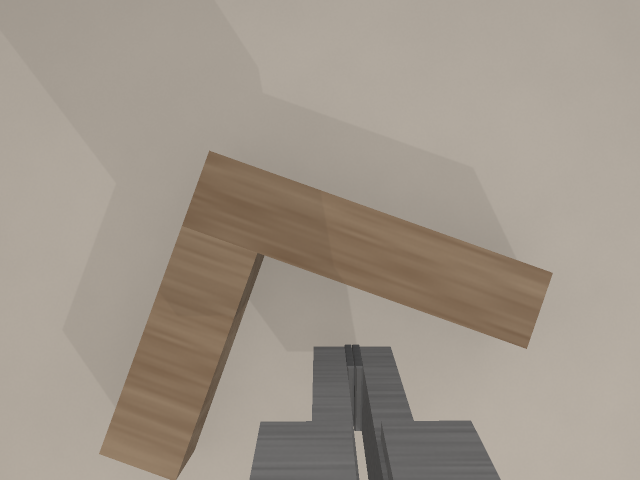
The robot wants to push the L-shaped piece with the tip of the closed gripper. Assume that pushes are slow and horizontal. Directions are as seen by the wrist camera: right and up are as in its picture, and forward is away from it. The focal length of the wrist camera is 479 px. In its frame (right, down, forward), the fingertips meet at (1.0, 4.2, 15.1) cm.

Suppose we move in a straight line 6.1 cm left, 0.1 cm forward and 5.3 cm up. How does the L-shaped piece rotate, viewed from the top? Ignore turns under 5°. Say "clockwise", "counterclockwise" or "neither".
clockwise
